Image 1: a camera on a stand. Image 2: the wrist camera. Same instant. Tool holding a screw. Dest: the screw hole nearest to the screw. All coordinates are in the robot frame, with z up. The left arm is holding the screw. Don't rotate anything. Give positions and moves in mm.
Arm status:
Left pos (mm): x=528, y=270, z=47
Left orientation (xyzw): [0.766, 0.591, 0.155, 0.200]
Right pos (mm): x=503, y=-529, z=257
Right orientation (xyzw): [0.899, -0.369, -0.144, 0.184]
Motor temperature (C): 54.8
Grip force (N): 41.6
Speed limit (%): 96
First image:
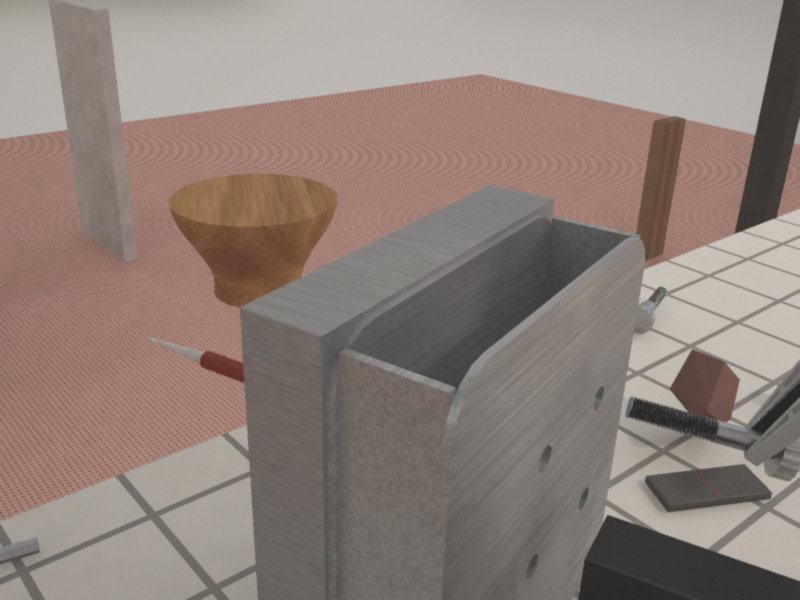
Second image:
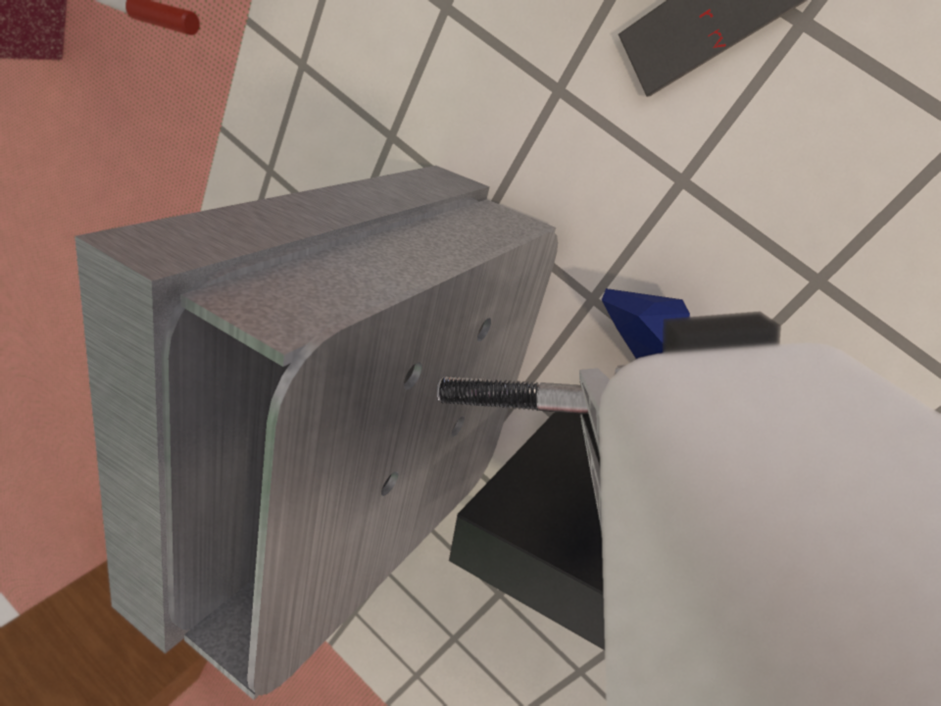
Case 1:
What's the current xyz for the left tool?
x=528, y=270, z=47
